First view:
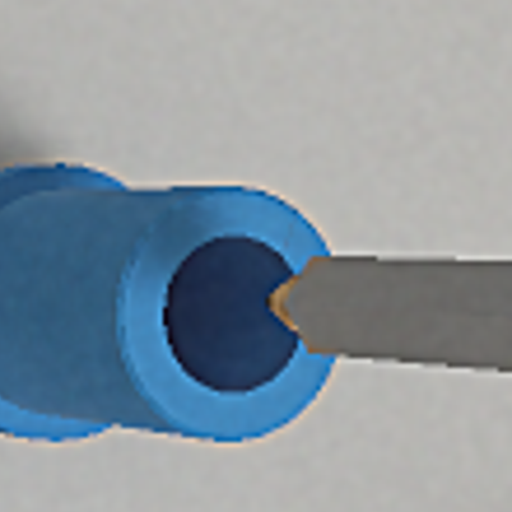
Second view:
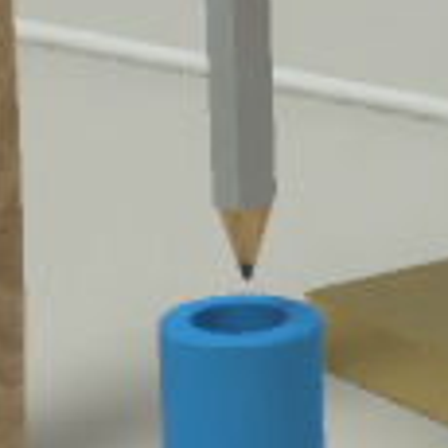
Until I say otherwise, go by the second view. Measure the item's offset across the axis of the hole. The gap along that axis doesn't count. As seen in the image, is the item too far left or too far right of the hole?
Too far right
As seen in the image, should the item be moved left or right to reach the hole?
Left
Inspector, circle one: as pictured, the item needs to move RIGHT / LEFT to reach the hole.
Left
